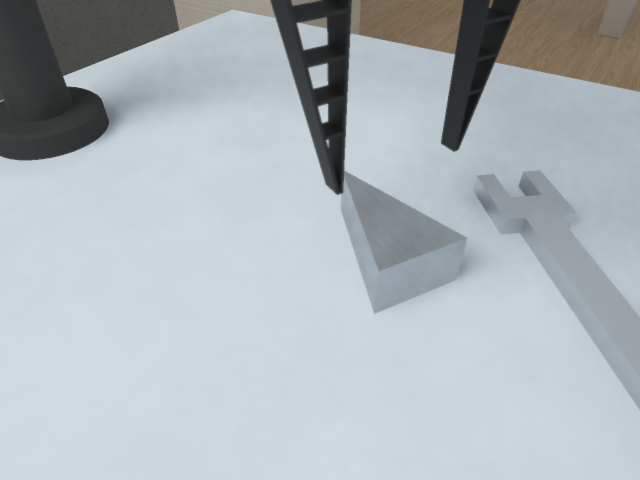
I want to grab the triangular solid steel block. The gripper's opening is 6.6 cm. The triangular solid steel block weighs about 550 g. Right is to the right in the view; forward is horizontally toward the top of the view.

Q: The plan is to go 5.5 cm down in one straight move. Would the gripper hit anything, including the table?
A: No
